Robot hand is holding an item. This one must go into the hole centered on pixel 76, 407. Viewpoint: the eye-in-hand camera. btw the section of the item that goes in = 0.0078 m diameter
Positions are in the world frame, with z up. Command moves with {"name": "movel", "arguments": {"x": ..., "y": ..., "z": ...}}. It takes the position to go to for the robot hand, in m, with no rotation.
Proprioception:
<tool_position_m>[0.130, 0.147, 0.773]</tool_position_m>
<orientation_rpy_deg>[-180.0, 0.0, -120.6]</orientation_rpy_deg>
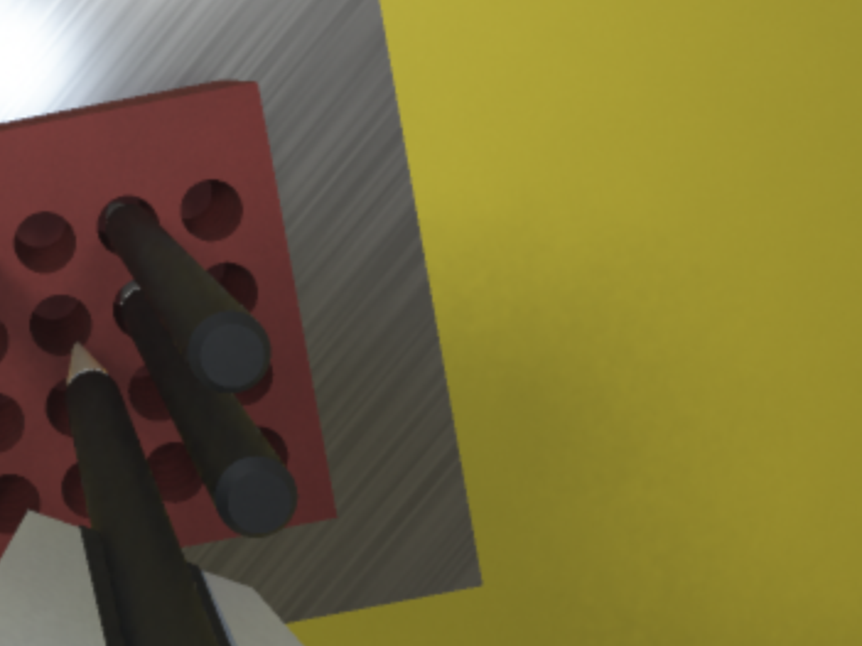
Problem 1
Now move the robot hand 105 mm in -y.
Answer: {"name": "movel", "arguments": {"x": 0.130, "y": 0.042, "z": 0.773}}
